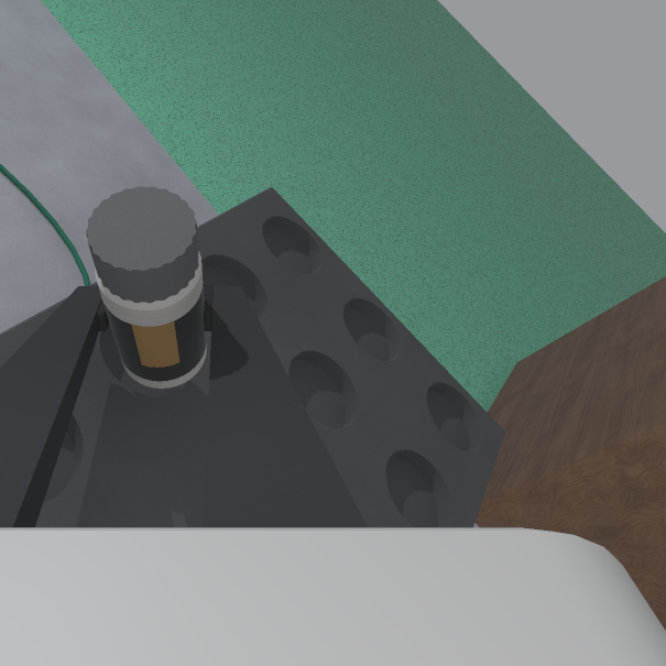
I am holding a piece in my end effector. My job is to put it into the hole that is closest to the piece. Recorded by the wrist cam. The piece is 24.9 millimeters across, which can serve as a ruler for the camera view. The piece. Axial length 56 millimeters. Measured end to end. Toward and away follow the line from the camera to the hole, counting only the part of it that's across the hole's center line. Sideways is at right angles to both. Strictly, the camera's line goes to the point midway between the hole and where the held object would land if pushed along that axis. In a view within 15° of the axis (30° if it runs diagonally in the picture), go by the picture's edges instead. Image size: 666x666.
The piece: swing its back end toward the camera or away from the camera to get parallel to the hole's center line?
Away
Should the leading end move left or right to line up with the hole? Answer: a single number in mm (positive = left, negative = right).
4.1
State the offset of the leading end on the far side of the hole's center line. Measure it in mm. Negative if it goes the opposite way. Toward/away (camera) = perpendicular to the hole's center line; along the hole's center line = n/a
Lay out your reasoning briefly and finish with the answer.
Leading end at [164, 352], hole at [148, 350]
Gap along the axis ≈ 7.0 mm
Pushed straight in, it lands at [154, 364]
Its miss has a component of 6.3 px toward the camera
Scale that way ≈ 2.56 px/mm
Offset = 6.3 / 2.56 = 2.5 mm
Answer: -2.5
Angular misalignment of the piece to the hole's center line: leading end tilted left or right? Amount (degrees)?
Right, 23°
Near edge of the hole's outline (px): [120, 381]
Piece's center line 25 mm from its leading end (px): [156, 306]
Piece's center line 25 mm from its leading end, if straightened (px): [205, 306]
